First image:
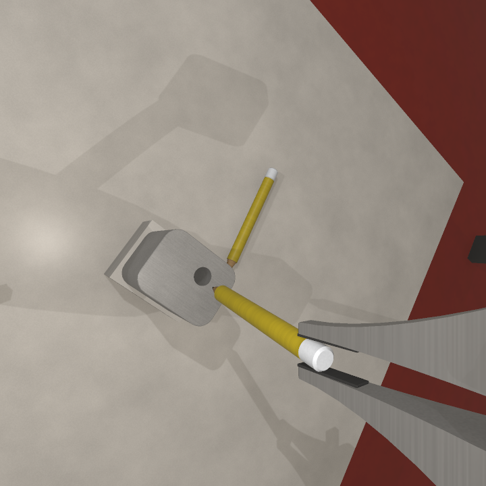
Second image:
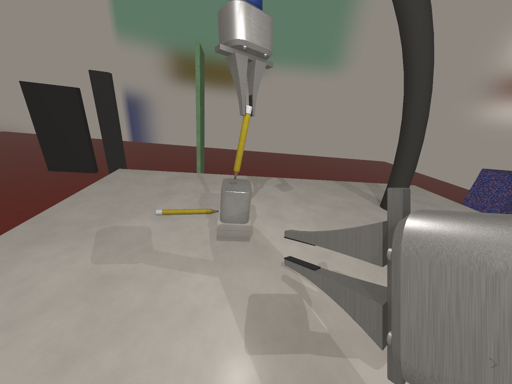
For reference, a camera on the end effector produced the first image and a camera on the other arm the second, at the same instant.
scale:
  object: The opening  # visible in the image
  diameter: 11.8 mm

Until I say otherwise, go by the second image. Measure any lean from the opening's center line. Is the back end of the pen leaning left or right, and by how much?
Right, 7°
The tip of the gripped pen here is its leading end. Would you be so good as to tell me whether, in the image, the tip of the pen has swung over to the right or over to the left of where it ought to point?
It has swung 7° over to the left.
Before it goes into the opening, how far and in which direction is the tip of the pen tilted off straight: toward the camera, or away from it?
4° toward the camera
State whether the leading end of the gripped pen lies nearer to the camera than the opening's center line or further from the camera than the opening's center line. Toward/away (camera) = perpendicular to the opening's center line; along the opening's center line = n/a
further
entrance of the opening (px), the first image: [202, 276]
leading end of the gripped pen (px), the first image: [212, 287]
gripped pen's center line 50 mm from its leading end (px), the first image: [250, 312]
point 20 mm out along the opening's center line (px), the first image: [215, 279]
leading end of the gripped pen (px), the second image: [234, 179]
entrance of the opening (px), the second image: [233, 183]
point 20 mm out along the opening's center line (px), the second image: [233, 170]
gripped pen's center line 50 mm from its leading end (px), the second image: [241, 147]
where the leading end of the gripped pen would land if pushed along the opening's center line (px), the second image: [234, 181]
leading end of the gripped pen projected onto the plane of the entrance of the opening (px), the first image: [210, 287]
